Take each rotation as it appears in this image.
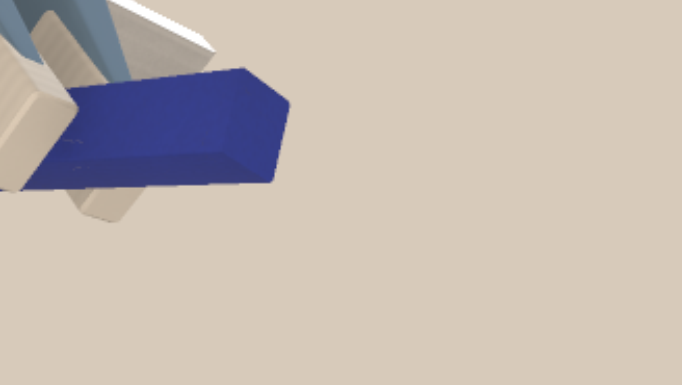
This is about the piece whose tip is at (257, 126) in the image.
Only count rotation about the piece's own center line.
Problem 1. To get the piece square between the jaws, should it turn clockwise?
no
